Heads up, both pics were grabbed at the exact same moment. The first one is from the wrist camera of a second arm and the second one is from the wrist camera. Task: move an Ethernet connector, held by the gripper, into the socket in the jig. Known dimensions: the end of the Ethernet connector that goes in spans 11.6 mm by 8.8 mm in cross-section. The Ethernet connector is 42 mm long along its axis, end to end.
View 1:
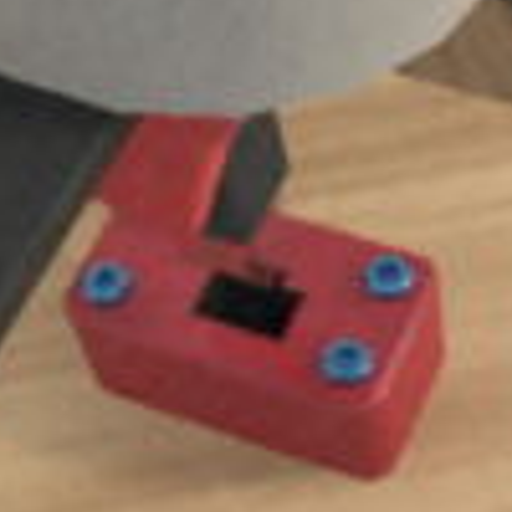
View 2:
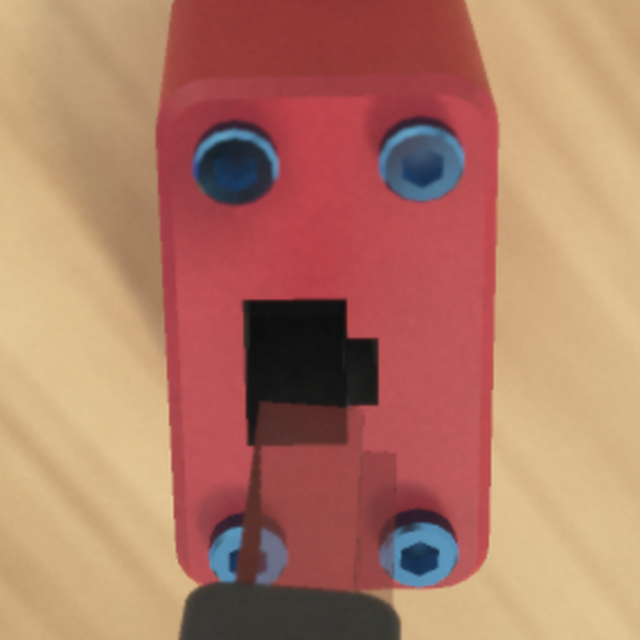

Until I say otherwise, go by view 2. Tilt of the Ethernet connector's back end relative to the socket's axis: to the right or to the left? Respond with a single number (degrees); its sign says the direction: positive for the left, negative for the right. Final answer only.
6
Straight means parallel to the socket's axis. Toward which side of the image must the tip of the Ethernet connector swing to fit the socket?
Left
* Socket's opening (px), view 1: (247, 303)
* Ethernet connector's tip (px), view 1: (237, 251)
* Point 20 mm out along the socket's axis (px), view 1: (221, 207)
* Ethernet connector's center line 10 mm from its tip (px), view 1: (223, 209)
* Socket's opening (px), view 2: (296, 373)
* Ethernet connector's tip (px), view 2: (311, 474)
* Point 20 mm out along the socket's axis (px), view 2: (303, 595)
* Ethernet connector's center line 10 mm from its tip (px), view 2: (299, 601)
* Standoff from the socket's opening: 10.2 mm
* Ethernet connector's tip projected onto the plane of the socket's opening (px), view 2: (307, 372)
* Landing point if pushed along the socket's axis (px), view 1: (250, 298)
